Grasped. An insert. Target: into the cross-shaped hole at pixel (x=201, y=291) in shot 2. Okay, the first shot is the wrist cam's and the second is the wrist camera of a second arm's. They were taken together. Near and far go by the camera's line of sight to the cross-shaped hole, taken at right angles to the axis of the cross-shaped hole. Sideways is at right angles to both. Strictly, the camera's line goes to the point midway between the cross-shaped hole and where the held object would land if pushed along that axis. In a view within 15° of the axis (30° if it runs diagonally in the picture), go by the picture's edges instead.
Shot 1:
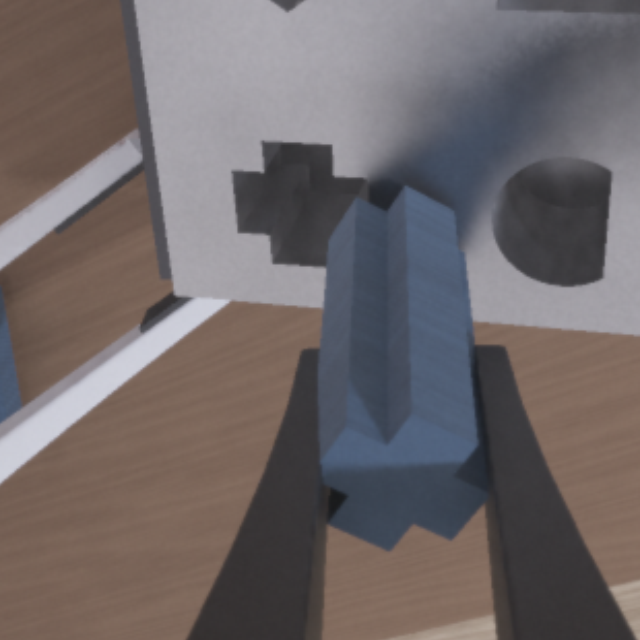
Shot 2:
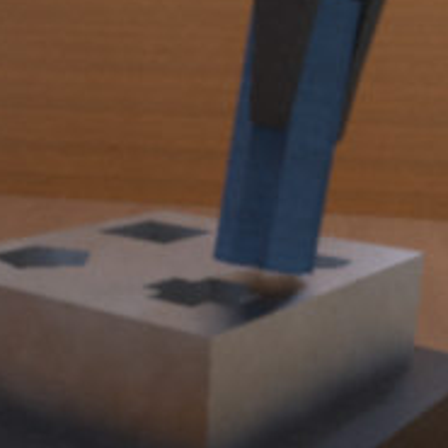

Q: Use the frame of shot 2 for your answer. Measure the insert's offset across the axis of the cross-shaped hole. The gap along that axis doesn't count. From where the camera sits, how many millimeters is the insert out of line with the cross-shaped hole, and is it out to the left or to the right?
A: 10.9 mm, to the right
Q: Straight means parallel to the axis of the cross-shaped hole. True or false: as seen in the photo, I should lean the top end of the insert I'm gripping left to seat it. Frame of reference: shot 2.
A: True
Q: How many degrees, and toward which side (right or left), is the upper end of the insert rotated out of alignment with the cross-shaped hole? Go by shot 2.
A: 6.4° to the right
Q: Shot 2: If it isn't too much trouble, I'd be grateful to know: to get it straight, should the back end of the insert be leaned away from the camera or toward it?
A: Toward
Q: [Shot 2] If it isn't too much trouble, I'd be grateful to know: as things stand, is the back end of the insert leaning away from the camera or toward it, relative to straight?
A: Away
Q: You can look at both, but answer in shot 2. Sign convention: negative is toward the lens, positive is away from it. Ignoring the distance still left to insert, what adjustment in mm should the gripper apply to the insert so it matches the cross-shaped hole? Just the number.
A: -9.7
